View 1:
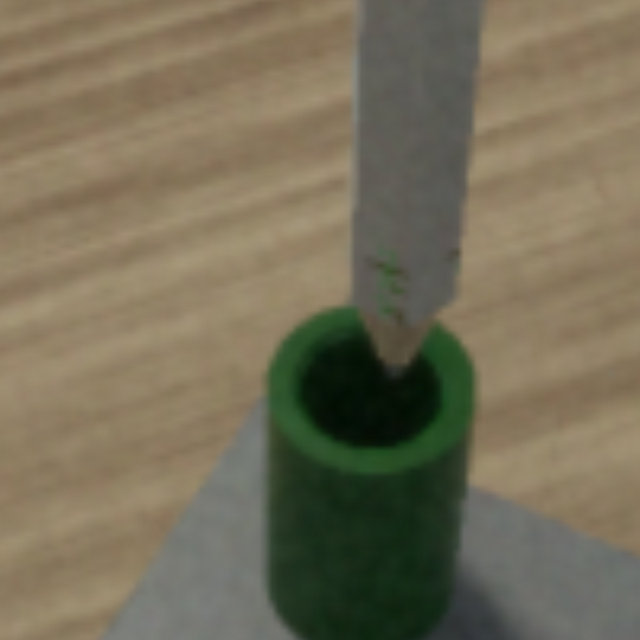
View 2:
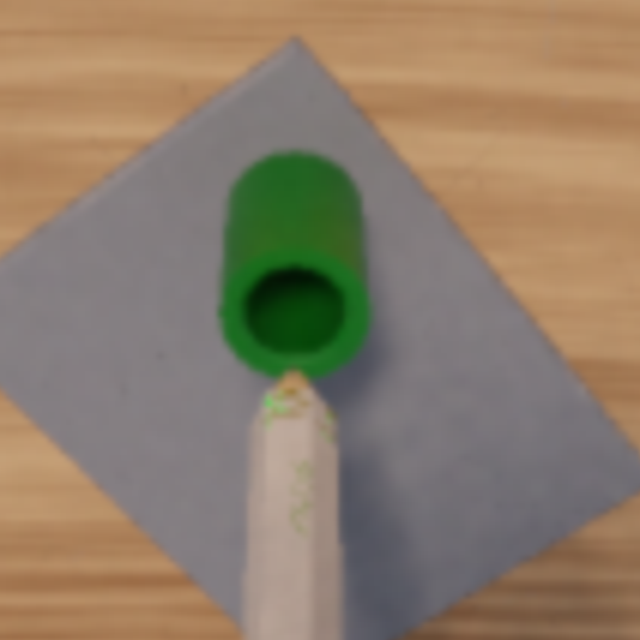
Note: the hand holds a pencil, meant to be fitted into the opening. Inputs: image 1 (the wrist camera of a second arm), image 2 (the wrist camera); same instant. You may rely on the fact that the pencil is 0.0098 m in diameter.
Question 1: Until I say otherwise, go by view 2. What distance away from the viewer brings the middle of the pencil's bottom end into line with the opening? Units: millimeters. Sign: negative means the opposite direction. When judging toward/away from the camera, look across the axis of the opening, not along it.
-4

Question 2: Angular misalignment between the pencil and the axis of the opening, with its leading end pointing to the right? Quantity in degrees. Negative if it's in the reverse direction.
0.1
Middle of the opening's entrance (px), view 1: [371, 385]
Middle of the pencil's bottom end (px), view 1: [394, 374]
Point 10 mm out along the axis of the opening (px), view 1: [376, 315]
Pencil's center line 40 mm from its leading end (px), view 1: [416, 34]
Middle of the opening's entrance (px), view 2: [294, 315]
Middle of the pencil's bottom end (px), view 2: [293, 371]
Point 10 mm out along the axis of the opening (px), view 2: [294, 352]
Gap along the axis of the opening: 7 mm
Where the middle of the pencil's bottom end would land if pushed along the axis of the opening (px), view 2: [293, 345]
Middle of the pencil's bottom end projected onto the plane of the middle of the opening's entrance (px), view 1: [391, 422]

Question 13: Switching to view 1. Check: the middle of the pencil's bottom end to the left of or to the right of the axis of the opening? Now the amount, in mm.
Right, 2 mm

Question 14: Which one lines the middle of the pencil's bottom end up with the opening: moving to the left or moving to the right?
Left

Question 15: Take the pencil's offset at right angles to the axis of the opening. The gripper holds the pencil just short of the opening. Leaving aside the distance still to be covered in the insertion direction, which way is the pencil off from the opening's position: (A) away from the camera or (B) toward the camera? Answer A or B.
B

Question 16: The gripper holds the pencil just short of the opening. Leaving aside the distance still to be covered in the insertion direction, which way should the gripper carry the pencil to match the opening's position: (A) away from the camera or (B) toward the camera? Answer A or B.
A
